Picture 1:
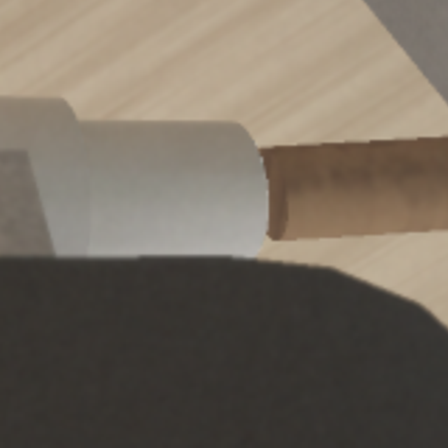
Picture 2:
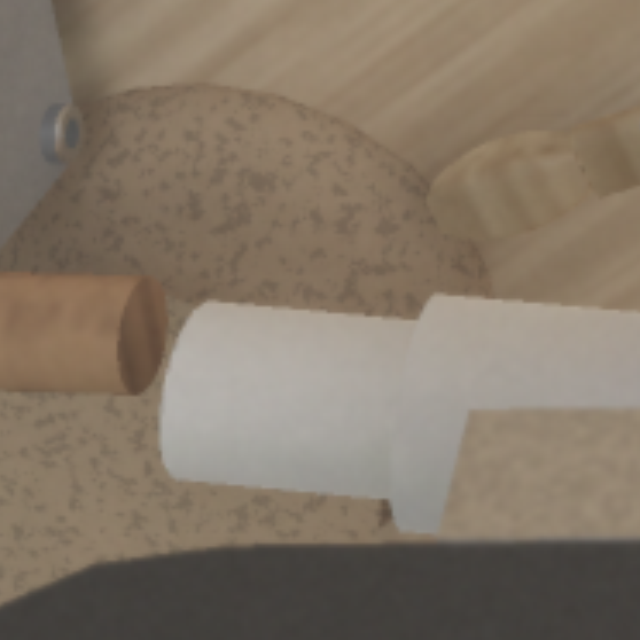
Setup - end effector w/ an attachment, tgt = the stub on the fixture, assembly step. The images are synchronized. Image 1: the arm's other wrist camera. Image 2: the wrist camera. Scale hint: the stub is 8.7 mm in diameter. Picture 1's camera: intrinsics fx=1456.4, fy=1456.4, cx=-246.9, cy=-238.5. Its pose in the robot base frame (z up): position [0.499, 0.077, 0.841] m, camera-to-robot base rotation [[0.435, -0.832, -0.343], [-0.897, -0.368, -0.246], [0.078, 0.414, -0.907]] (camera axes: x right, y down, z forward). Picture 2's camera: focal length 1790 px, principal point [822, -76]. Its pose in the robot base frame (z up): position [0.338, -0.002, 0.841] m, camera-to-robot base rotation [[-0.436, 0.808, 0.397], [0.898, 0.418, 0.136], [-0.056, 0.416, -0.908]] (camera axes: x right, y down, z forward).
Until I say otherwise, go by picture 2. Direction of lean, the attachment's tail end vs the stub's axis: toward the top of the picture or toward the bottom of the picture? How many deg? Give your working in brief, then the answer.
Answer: Leading end at [192, 389]
10 mm back along its center line: [326, 401]
If it were straight, that would be at [325, 393]
The difference has a component of 8.6 px toward the bottom of the picture
At about 14.13 px/mm, that's 8.6 / 14.13 = 0.6 mm
Its tail end leans asin(0.6 / 10) = 3° that way, so its leading end points toward the top of the picture
So: Down, 3°
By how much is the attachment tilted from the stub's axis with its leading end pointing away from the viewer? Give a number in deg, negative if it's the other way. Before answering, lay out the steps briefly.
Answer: Leading end at [192, 389]
10 mm back along its center line: [326, 401]
If it were straight, that would be at [325, 393]
The difference has a component of 2.2 px away from the viewer
At about 4.3 px/mm, that's 2.2 / 4.3 = 0.5 mm
Its tail end leans asin(0.5 / 10) = 3° that way, so its leading end points toward the viewer
So: -3
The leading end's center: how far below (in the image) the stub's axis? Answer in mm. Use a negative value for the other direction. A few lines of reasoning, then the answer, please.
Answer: Leading end at [192, 389], stub at [143, 335]
Gap along the axis ≈ 4.2 mm
Pushed straight on, it lands at [136, 387]
Its miss has a component of 52.4 px toward the bottom of the picture
Scale that way ≈ 13.98 px/mm
Offset = 52.4 / 13.98 = 3.7 mm
So: 3.7
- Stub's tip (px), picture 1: [268, 193]
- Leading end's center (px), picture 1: [239, 191]
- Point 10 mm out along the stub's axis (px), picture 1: [166, 199]
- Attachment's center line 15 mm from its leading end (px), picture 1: [82, 190]
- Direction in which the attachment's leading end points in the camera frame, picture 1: [0.99, 0.03, 0.10]
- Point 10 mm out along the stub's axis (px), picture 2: [275, 339]
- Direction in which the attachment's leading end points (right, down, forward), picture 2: [-1.00, -0.09, 0.02]
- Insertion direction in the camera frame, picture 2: [-1.00, -0.02, 0.05]
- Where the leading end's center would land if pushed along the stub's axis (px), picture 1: [283, 188]
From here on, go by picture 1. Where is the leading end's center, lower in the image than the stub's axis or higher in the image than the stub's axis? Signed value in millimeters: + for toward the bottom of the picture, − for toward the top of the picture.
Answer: -0.4
